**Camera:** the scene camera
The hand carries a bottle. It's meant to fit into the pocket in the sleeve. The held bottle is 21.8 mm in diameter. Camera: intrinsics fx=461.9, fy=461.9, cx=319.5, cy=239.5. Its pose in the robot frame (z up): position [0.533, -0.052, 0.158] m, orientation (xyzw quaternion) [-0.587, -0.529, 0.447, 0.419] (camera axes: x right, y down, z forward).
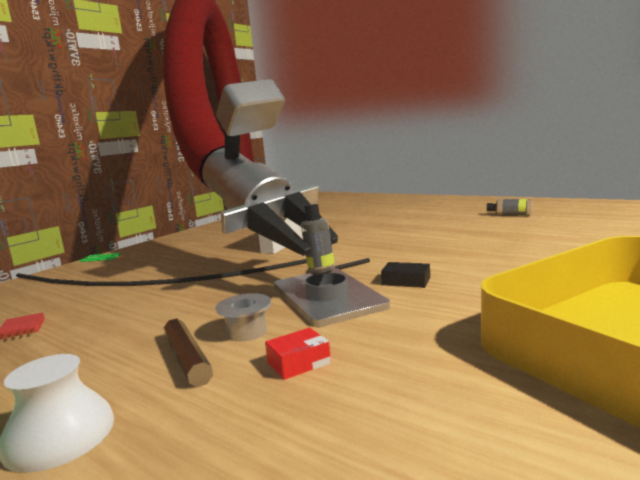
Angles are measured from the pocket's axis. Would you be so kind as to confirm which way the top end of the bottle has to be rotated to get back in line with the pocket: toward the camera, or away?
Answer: Toward
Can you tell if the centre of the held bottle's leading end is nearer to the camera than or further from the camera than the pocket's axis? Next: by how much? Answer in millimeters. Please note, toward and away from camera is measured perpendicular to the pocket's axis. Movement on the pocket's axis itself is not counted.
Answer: Unclear from this view: somewhere between 2.0 mm nearer and 8.0 mm further. I'd look again from closer, or from another side.
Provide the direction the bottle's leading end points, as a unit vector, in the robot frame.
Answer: [0.10, 0.07, -0.99]
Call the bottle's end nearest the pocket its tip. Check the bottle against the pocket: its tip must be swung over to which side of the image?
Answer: Left
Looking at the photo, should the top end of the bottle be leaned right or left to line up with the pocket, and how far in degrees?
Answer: Right, 4°
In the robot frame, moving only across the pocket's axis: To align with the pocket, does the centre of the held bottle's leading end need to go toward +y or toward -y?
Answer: +y
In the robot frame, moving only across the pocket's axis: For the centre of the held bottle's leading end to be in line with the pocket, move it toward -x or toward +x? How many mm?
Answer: Can't tell exactly from this view: probably between 1.0 mm +x and 12.0 mm +x. A closer look or another angle would help.
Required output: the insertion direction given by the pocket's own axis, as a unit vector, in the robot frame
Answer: [0.00, 0.00, -1.00]
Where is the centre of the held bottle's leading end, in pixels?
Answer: [322, 271]
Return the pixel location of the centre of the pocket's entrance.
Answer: [326, 279]
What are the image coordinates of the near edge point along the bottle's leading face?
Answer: [322, 274]
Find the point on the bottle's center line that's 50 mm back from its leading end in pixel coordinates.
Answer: [312, 210]
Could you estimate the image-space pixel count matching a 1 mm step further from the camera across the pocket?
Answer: 0.4
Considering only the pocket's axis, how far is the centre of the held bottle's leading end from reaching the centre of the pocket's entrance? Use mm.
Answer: 5.2 mm
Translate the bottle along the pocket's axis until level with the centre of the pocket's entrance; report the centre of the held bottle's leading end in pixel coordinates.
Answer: [322, 278]
